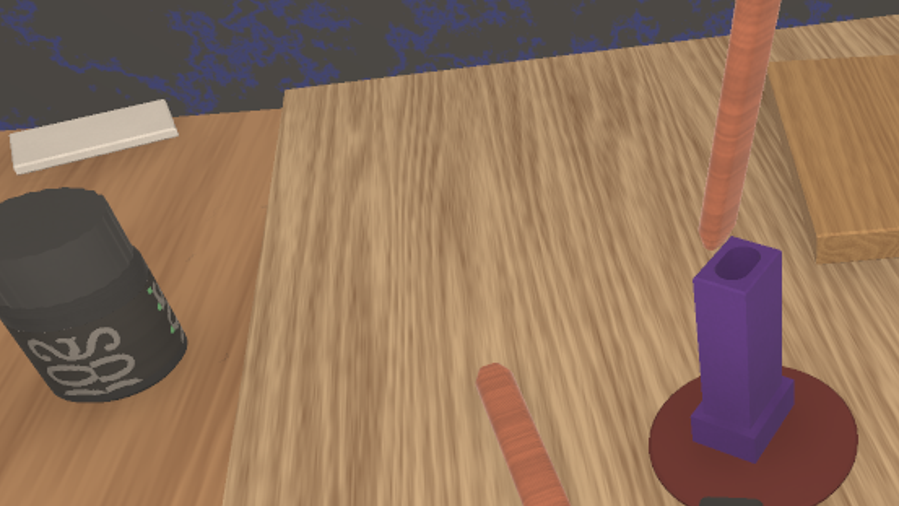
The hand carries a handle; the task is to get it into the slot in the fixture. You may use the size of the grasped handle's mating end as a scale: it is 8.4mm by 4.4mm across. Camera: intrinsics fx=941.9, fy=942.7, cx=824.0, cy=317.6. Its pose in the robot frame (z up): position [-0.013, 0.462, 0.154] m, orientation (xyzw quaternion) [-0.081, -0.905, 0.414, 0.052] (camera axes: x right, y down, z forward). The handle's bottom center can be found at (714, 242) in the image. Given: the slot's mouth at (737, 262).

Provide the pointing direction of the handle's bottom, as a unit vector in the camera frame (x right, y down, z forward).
[-0.22, 0.67, 0.71]

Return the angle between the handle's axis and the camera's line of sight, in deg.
48 deg

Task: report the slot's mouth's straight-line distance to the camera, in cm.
17.8 cm

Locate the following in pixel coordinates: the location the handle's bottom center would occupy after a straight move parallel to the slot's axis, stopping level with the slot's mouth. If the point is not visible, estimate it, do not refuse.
(716, 270)

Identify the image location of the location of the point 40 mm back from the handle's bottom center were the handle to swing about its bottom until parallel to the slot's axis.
(701, 31)

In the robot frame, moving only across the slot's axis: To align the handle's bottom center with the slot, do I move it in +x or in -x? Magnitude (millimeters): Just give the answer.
-x, 4 mm

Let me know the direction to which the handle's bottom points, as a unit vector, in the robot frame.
[0.17, -0.13, -0.98]

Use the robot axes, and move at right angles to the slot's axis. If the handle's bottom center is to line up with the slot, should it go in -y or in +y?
-y

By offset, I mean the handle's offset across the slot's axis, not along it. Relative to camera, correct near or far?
Far

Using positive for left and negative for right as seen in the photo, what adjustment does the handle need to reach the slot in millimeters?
-4 mm

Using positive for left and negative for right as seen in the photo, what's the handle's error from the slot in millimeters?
+4 mm

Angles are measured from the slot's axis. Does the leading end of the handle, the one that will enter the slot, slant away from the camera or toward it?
away

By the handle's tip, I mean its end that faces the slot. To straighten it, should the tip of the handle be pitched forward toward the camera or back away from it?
The tip should be pitched forward toward the camera.

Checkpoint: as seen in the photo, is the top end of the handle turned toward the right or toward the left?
right
